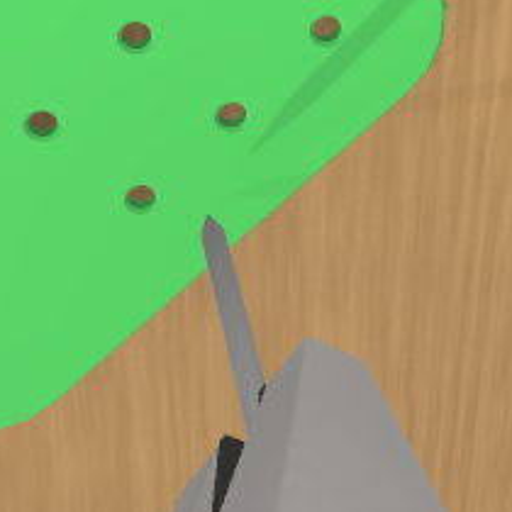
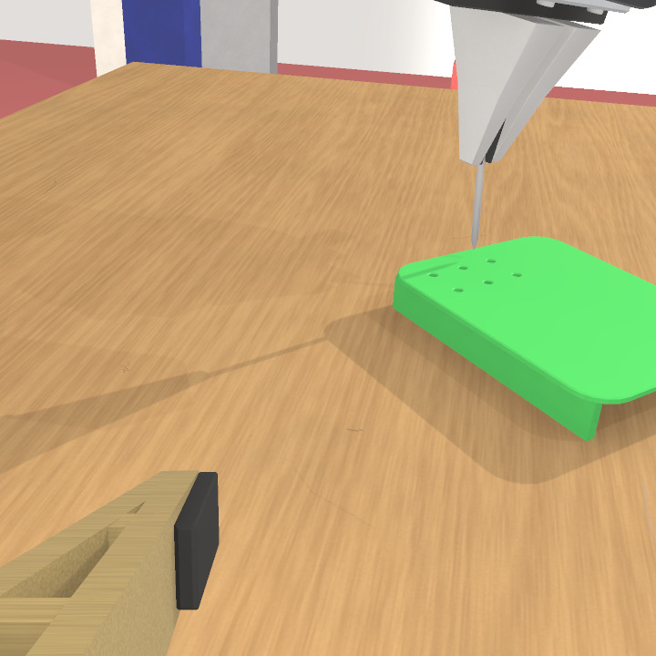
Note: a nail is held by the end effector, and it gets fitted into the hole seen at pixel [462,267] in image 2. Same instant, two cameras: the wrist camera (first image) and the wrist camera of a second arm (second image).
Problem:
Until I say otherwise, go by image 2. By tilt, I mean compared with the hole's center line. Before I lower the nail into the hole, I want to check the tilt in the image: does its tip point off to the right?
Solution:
Yes
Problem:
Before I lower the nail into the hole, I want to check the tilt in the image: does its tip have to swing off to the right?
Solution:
No
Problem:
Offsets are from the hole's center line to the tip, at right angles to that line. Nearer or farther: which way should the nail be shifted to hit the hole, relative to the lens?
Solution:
Nearer
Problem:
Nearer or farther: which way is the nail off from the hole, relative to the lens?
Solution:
Farther
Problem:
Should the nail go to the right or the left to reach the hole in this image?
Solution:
The left
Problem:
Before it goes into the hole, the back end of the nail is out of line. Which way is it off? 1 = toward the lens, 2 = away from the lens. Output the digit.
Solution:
1
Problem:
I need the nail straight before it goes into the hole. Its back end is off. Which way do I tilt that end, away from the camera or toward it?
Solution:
Away from the camera.
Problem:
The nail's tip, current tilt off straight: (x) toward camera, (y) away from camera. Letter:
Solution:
y
